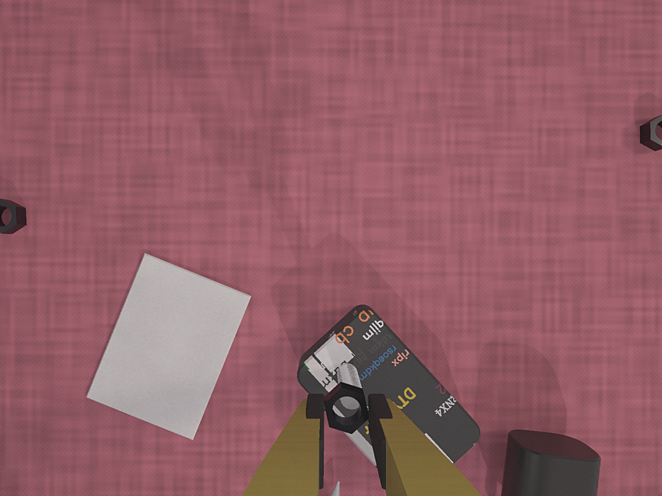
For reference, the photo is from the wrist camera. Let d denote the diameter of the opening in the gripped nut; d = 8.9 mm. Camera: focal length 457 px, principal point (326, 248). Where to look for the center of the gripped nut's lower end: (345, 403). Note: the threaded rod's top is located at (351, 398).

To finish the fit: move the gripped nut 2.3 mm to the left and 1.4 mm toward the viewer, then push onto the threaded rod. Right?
Not yet. That move goes the wrong way. Shift the gripped nut 2.3 mm to the right and 1.4 mm toward the viewer. Then slide it straight on.
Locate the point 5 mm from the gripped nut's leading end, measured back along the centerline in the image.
(346, 408)
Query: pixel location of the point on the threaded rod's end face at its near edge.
(350, 386)
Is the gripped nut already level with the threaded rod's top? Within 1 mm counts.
Yes
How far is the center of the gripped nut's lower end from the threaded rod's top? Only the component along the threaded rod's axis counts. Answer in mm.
0.2 mm
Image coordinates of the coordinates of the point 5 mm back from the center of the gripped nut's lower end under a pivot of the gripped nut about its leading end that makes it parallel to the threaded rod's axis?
(346, 408)
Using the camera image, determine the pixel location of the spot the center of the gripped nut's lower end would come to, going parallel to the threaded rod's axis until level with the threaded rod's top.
(345, 403)
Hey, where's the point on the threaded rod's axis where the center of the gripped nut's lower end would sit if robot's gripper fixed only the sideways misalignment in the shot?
(351, 398)
